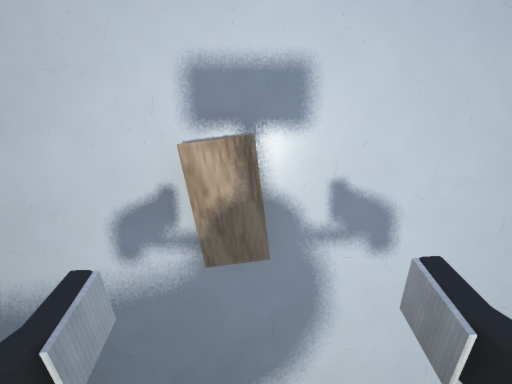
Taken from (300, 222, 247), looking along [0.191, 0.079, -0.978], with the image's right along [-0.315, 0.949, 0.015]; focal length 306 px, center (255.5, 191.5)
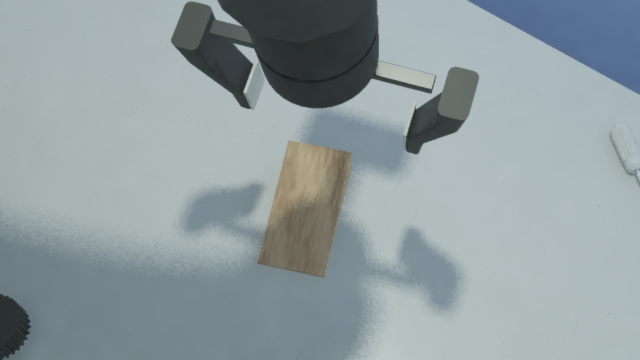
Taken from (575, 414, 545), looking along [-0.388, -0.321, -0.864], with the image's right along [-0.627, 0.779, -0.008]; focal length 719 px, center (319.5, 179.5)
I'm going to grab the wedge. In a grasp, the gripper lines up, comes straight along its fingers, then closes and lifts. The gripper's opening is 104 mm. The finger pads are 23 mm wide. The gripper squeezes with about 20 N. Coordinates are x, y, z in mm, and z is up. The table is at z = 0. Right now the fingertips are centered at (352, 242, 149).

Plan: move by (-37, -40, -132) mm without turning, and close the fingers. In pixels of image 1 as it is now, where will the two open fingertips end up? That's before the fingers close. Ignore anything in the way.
(147, 141) and (288, 136)

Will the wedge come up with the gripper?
Yes.

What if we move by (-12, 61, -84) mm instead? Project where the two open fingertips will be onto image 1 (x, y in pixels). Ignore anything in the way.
(270, 234) and (435, 227)

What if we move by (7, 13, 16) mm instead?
(123, 353) and (459, 339)

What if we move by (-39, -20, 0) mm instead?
(74, 171) and (397, 159)
